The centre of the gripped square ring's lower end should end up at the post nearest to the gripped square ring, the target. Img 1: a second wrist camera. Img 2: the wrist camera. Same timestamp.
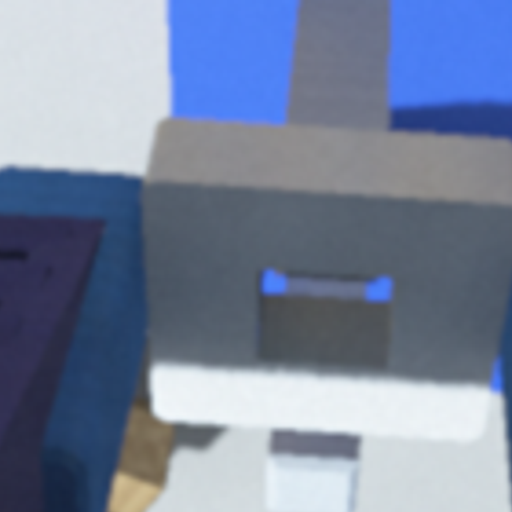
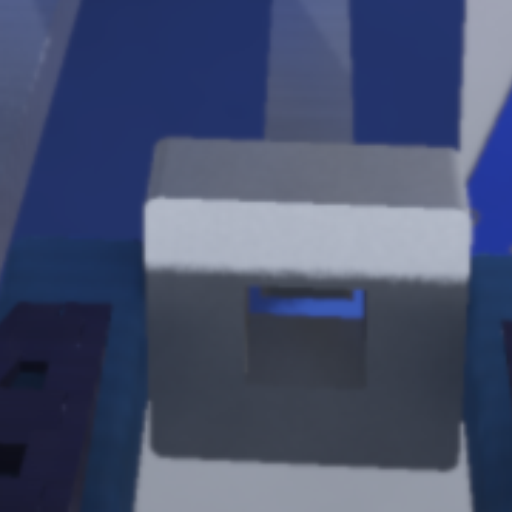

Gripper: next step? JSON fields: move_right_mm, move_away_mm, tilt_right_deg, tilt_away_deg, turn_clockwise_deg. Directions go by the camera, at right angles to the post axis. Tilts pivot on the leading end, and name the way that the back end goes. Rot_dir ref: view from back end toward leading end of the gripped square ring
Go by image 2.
{"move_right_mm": 0.1, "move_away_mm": 0.1, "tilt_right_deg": 0, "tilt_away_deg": 0, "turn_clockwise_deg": 0}
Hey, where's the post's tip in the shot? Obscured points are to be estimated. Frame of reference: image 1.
(328, 250)
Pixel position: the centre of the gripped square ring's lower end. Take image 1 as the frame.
(329, 252)
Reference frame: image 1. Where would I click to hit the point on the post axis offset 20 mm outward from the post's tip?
(311, 497)
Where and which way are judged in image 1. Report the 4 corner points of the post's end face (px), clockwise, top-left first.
(285, 216), (374, 222), (368, 282), (283, 276)
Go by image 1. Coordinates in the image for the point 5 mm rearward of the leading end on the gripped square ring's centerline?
(325, 307)
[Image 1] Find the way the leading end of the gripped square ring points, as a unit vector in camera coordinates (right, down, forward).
[0.05, -0.66, 0.75]
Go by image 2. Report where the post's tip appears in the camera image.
(307, 267)
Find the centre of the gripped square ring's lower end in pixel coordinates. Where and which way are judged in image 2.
(306, 267)
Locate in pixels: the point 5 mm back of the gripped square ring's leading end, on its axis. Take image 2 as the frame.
(305, 323)
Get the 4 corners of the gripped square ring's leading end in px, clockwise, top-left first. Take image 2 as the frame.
(155, 134), (462, 145), (450, 395), (159, 382)
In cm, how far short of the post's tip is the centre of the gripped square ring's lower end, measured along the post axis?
0.02 cm
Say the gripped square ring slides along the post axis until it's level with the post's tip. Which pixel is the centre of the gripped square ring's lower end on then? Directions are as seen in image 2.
(306, 266)
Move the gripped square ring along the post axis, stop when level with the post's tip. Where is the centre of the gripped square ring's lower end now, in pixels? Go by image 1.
(329, 251)
